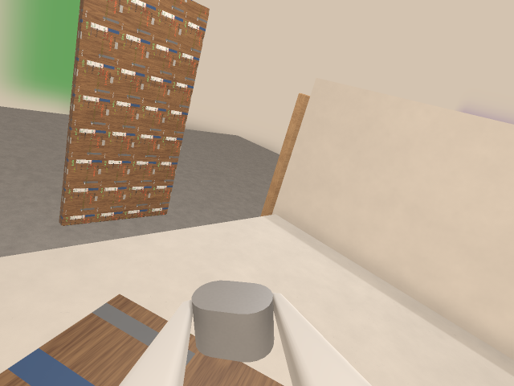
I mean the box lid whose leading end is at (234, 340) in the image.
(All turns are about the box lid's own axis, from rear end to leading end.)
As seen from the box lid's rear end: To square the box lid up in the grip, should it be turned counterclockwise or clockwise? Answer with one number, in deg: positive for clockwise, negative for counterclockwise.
-20
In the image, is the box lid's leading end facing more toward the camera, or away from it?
Away
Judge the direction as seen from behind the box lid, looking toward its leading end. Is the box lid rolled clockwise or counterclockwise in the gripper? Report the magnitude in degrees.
Clockwise, 20°
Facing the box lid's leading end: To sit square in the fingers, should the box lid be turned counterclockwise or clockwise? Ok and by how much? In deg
Clockwise, 20°
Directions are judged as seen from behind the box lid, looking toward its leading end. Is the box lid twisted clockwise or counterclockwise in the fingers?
Clockwise
